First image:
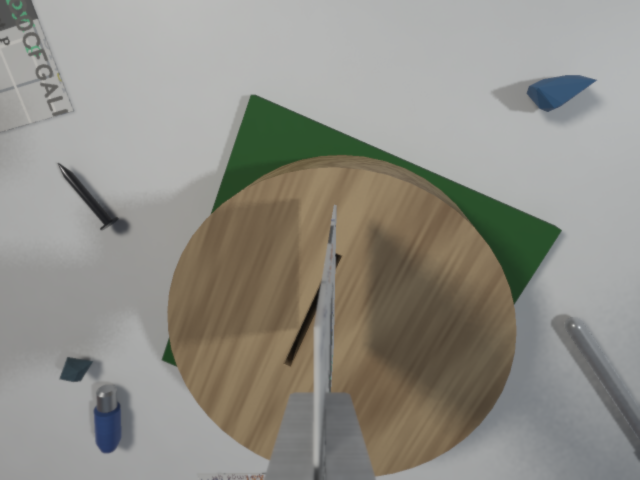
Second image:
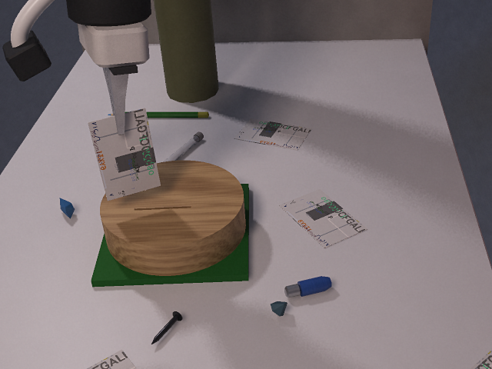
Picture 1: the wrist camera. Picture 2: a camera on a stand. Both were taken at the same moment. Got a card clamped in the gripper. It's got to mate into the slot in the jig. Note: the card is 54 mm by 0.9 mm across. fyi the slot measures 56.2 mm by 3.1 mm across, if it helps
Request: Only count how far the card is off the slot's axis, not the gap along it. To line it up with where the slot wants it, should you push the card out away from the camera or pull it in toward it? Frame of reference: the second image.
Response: Pull in

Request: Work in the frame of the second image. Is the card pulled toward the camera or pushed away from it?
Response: pushed

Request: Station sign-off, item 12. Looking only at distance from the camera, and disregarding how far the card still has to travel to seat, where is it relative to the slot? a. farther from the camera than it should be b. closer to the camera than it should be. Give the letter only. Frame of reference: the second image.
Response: a

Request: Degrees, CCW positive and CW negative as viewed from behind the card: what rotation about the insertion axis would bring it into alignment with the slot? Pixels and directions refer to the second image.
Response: -22°

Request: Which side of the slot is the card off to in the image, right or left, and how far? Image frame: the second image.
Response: Left, 24.9 mm

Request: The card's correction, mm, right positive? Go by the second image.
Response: 24.9 mm

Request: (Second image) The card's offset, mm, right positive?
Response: -24.9 mm

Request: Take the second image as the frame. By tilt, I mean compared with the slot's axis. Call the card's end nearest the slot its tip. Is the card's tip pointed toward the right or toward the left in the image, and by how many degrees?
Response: Toward the right, 2°

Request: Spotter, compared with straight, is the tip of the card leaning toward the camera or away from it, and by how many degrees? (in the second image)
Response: Toward the camera, 3°
